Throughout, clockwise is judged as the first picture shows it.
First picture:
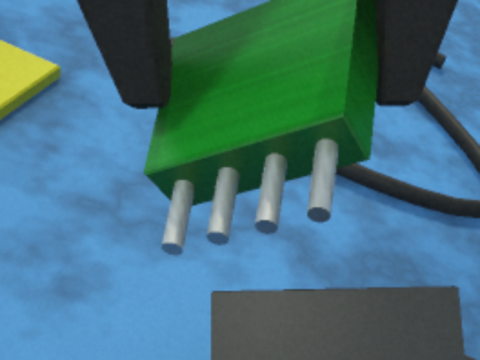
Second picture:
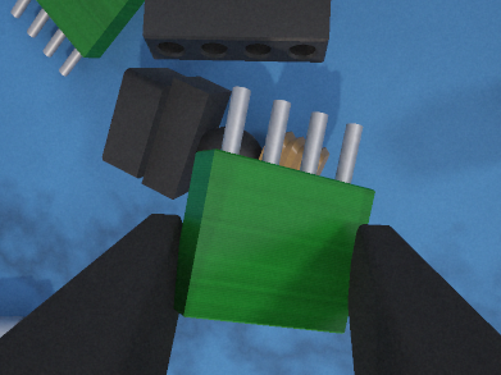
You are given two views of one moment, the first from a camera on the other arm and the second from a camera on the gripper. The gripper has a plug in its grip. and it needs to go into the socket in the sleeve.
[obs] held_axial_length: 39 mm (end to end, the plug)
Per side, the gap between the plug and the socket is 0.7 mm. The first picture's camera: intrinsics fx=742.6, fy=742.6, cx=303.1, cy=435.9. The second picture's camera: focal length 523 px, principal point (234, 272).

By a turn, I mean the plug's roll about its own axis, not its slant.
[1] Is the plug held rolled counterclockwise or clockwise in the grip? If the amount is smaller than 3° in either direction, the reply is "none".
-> Counterclockwise
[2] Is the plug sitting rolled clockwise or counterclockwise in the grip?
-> Counterclockwise
